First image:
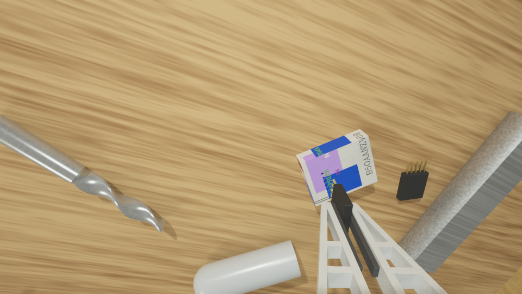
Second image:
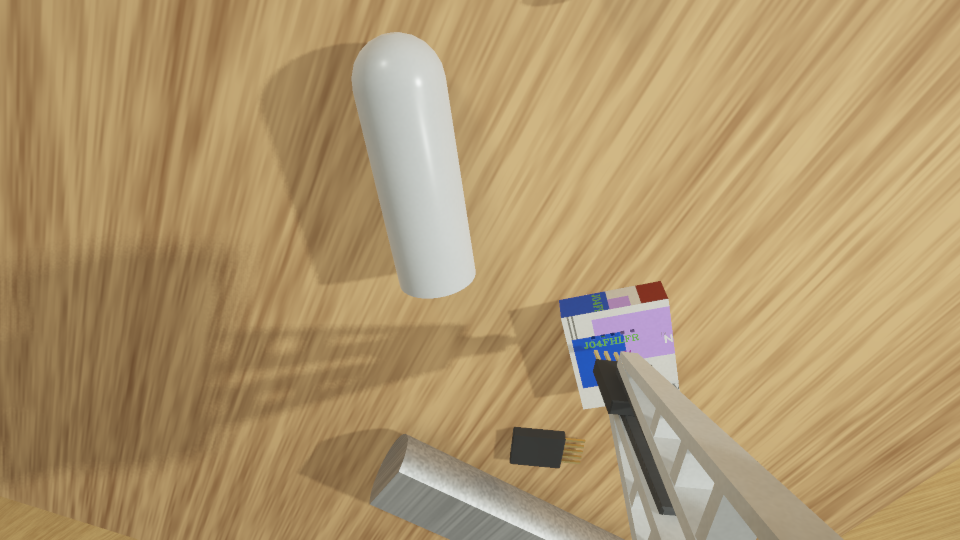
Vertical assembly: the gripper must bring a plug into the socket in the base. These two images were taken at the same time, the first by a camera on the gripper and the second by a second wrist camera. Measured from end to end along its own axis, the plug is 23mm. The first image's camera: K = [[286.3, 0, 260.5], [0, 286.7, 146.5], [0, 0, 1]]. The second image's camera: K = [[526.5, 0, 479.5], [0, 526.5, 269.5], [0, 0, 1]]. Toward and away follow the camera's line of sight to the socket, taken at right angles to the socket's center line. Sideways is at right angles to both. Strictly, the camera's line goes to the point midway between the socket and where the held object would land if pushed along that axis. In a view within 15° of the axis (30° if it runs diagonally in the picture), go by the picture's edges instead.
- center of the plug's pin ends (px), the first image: [332, 189]
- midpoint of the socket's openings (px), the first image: [325, 182]
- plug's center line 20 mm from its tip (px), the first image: [344, 215]
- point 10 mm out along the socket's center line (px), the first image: [333, 194]
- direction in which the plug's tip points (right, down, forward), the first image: [-0.01, -0.38, 0.92]
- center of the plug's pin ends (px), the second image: [615, 353]
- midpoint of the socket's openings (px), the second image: [612, 334]
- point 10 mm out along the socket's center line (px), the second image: [618, 359]
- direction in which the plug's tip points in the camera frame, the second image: [-0.01, -0.38, 0.92]
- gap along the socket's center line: 6.5 mm
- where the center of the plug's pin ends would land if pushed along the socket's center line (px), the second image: [611, 337]
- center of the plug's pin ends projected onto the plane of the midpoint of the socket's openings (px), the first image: [326, 181]
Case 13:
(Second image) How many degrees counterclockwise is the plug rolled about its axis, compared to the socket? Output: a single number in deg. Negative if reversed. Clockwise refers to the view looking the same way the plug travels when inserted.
-22
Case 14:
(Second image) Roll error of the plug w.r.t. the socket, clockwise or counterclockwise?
clockwise
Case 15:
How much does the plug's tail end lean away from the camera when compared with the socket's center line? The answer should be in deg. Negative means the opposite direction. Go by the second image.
-7
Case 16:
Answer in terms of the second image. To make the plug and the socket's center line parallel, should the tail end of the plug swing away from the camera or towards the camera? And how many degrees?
away, 7°
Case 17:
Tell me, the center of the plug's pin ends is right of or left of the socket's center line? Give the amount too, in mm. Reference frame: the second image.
left, 0.4 mm
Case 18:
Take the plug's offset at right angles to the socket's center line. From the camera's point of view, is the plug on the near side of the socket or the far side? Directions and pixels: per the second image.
The far side.
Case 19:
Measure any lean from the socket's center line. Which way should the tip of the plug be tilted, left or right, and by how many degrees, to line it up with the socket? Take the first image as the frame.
Left, 5 degrees
